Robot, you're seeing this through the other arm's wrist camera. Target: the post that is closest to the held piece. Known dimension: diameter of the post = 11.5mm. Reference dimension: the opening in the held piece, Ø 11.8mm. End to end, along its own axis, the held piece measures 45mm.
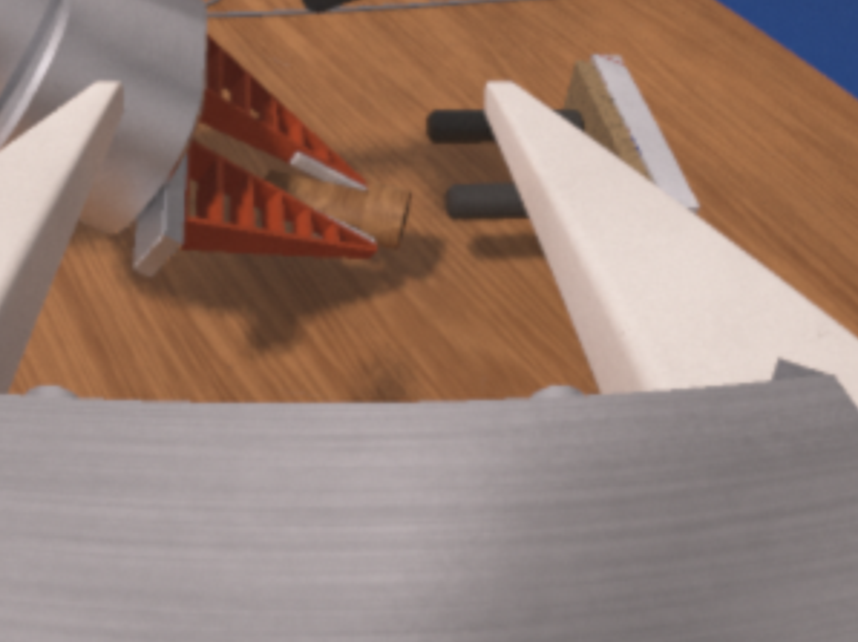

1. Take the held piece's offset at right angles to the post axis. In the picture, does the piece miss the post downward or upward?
It misses downward in the picture.

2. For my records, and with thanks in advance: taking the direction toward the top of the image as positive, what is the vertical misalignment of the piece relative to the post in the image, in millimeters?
-5 mm

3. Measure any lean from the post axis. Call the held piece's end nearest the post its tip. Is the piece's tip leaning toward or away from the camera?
It's leaning toward the camera.

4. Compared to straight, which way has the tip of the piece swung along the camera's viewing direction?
Toward the camera

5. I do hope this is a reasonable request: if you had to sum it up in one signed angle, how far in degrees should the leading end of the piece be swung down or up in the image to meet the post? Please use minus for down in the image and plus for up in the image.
+14°

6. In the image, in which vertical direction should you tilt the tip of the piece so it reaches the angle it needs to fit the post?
Up
